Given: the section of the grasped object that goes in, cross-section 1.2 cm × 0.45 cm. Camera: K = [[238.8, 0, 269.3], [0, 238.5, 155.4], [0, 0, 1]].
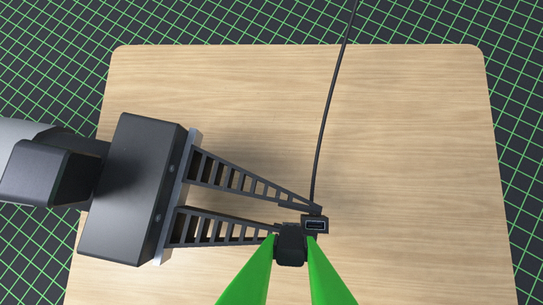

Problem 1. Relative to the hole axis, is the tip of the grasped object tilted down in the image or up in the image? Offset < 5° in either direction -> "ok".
up
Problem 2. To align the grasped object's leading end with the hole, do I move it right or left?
right
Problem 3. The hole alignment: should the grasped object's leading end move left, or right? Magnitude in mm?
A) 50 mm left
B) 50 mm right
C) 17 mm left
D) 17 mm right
D
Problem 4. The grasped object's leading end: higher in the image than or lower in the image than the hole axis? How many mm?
0 mm
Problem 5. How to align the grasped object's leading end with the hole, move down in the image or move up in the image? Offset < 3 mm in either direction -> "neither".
neither
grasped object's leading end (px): (291, 225)
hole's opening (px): (315, 225)
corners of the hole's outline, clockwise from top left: (306, 220), (324, 221), (324, 229), (306, 228)
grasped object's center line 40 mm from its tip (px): (290, 253)
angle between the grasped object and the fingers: 0°
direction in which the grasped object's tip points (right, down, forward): [0.10, -0.08, 0.99]
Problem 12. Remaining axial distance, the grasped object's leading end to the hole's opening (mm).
Hard to tell from nearly end-on: roughly 0 to 4 mm. A look from the side would settle it.
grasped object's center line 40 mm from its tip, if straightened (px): (291, 235)
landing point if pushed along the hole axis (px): (291, 225)
